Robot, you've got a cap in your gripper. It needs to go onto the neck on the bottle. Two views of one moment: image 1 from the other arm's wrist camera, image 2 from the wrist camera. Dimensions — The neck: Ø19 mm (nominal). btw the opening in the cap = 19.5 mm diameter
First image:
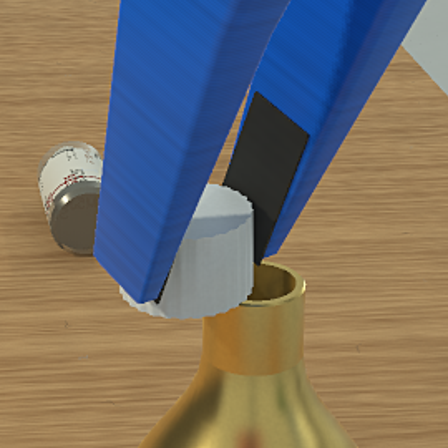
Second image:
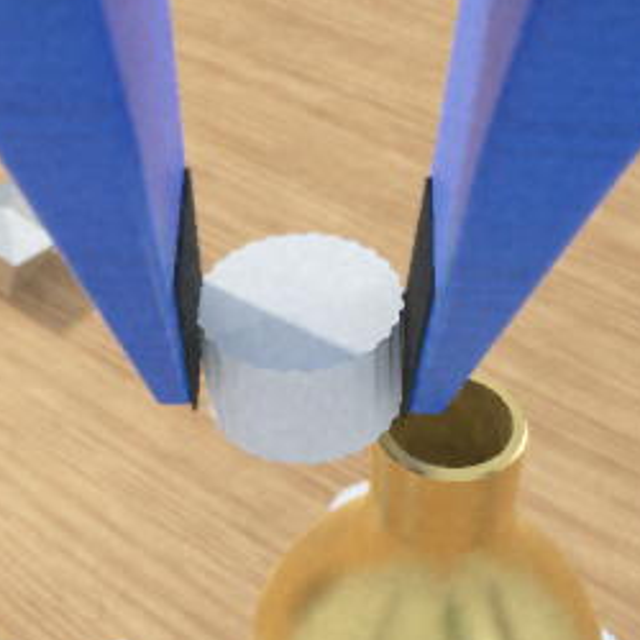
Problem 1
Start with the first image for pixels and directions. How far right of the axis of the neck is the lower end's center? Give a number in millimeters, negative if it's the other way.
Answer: -12.3
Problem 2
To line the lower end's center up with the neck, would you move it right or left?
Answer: right
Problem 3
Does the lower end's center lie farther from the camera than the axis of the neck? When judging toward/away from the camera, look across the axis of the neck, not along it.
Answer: no
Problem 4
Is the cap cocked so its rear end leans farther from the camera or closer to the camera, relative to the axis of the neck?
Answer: closer
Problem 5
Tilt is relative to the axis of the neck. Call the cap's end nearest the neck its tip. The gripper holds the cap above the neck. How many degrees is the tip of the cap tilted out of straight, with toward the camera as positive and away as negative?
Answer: -2°
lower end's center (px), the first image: (186, 285)
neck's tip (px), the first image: (254, 281)
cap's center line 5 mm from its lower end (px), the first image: (185, 259)
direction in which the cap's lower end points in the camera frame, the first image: [0.01, 0.95, 0.32]
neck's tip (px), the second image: (449, 420)
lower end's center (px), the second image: (305, 390)
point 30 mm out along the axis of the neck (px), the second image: (470, 225)
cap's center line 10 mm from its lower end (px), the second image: (301, 329)
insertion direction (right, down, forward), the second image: [0.00, 0.75, 0.66]
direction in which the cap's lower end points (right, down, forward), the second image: [0.05, 0.74, 0.67]
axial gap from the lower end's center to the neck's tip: 5.2 mm
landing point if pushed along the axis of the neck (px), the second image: (305, 420)
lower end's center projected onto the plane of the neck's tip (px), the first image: (185, 312)
